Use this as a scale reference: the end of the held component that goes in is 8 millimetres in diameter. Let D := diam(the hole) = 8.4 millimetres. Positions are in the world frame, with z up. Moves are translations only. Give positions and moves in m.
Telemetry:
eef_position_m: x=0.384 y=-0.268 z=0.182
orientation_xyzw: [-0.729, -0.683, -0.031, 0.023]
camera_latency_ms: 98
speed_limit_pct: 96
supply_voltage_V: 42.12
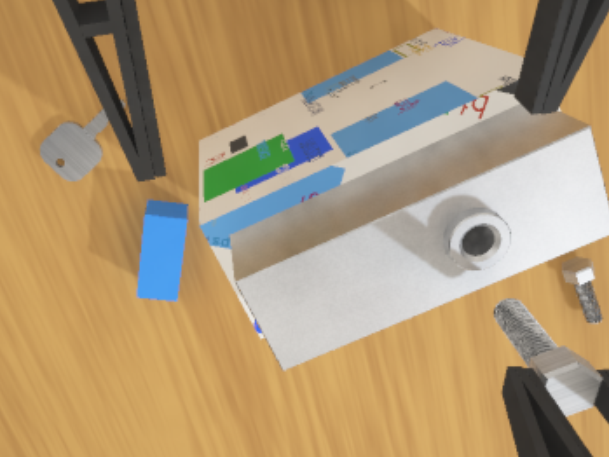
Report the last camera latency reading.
98 ms

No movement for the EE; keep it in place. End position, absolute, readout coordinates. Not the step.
x=0.384 y=-0.268 z=0.182

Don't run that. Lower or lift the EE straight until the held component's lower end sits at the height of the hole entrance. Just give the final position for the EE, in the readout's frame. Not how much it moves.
x=0.384 y=-0.268 z=0.177
